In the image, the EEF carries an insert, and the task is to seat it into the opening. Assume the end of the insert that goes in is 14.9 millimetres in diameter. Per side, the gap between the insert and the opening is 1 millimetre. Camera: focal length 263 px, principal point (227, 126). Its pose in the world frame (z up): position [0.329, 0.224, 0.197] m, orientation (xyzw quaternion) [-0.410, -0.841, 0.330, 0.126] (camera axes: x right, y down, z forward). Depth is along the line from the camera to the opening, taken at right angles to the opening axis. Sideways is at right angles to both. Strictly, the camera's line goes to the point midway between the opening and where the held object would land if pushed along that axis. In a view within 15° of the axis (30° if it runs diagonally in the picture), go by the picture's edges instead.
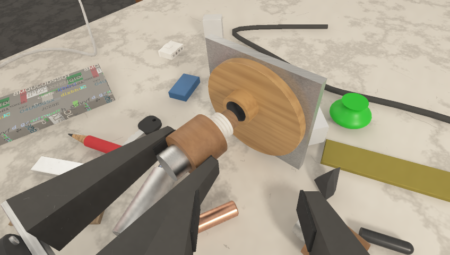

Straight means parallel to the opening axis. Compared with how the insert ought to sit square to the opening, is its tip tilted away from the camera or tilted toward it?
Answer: Toward it

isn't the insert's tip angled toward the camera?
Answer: yes

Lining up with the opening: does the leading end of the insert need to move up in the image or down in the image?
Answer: Up

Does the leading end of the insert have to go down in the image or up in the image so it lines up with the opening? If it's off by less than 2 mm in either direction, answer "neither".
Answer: neither

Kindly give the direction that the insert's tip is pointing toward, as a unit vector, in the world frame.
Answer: [-1.00, 0.10, 0.00]

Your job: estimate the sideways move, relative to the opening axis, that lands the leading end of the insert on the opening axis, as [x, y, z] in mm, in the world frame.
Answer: [0.0, -0.1, 1.9]

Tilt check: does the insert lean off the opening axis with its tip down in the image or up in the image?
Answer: Down

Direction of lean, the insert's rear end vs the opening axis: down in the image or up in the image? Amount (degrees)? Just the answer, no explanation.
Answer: 5° up

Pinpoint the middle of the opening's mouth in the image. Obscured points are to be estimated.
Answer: (235, 111)

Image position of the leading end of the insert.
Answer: (231, 117)

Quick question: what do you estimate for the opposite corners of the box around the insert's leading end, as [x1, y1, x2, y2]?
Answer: [224, 109, 238, 125]

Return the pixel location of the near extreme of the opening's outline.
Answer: (240, 107)

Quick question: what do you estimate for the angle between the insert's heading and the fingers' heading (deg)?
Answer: 5

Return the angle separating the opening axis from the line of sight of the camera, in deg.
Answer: 58

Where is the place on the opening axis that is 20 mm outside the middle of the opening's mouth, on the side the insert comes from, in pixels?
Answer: (218, 127)

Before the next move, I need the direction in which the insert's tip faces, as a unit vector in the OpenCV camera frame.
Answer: [0.70, -0.56, 0.44]

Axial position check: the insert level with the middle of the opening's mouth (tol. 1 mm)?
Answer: No

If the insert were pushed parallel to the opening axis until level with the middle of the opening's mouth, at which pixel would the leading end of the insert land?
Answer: (236, 113)

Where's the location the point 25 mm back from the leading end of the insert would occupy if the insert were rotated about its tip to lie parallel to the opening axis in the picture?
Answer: (209, 138)
